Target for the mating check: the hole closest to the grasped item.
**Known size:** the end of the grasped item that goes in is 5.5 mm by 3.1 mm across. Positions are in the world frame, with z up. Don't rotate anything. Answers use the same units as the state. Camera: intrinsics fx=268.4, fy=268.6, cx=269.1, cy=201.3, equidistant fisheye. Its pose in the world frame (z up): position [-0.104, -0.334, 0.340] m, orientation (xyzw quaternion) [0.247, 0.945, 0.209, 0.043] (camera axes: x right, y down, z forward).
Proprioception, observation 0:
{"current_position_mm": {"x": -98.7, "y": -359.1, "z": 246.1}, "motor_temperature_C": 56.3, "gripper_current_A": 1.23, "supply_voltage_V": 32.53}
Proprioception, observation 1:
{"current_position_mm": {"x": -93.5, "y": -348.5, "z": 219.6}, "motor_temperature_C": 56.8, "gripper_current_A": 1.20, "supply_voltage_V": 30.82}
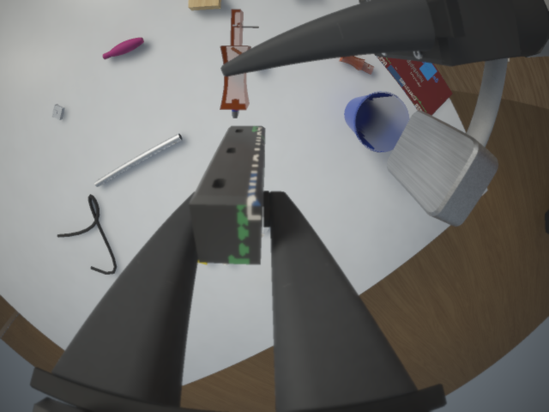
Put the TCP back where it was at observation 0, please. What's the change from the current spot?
{"x": -5.2, "y": -10.6, "z": 26.5}
